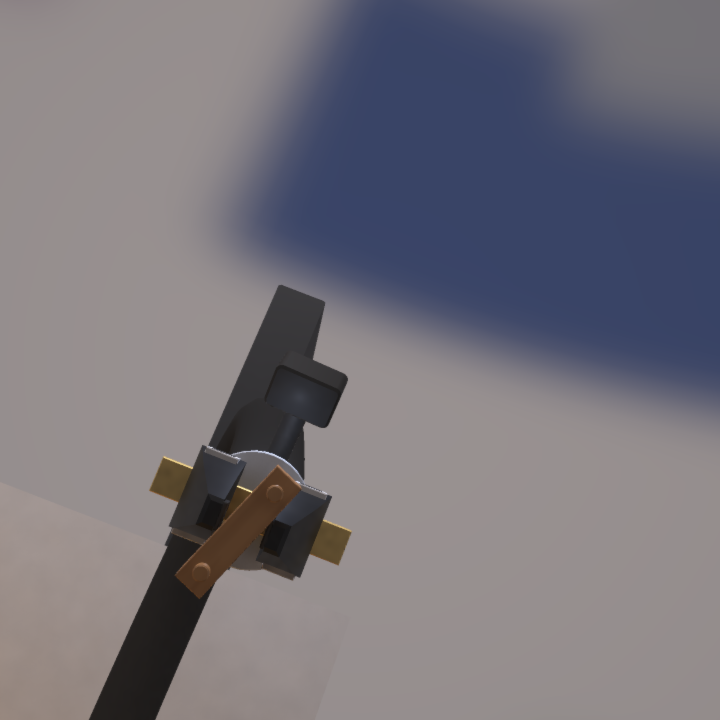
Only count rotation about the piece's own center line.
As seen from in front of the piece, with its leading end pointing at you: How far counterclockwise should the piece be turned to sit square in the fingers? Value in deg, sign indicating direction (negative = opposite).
21
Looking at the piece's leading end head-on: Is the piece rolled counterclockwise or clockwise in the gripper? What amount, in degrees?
clockwise, 21°
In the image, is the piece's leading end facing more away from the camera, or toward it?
toward
